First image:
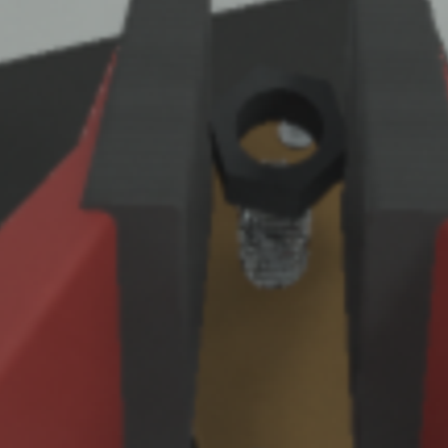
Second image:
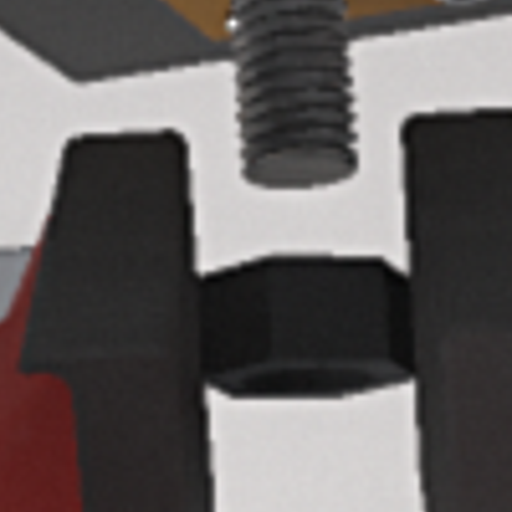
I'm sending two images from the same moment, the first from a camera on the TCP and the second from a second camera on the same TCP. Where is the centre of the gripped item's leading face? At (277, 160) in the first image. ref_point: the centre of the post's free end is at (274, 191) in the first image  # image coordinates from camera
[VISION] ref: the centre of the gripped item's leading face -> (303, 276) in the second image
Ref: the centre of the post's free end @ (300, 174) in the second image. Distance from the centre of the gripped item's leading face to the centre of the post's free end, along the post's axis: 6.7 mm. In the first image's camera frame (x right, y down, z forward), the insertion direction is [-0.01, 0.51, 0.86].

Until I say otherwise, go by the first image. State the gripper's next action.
It's lined up and straight, so push it straight on.
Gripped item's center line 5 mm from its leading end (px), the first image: (278, 135)
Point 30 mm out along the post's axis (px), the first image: (277, 35)
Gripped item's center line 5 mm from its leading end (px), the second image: (307, 352)
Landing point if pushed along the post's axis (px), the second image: (297, 175)
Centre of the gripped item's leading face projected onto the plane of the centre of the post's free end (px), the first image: (276, 190)
